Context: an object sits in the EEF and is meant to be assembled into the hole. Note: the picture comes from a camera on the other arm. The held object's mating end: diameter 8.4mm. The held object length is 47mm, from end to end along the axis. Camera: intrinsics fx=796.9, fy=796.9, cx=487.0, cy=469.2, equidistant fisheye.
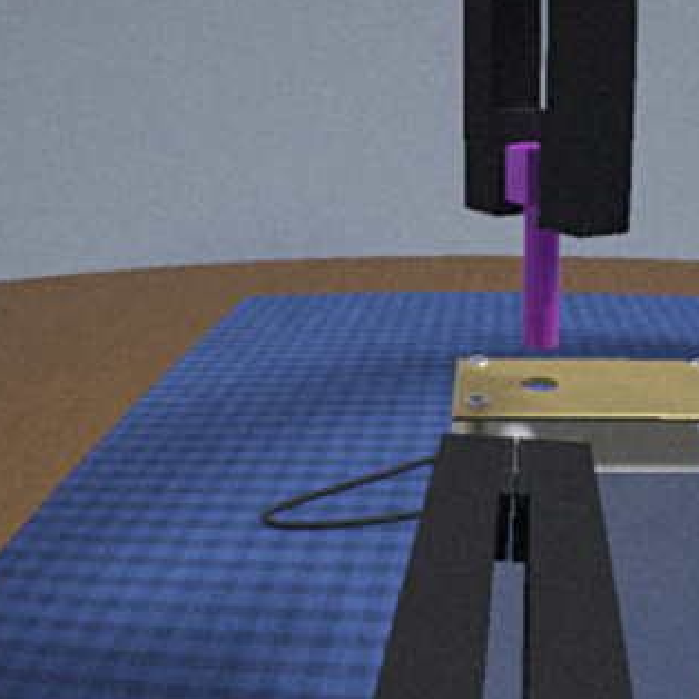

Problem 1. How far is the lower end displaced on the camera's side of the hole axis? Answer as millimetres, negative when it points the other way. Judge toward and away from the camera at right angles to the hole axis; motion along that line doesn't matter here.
0
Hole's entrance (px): (540, 383)
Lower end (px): (540, 342)
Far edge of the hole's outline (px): (540, 377)
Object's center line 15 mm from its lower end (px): (541, 282)
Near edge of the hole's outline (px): (539, 390)
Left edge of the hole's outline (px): (521, 383)
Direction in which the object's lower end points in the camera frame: [0.00, 0.89, 0.46]
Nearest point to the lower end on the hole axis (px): (541, 342)
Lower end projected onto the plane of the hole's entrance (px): (539, 383)
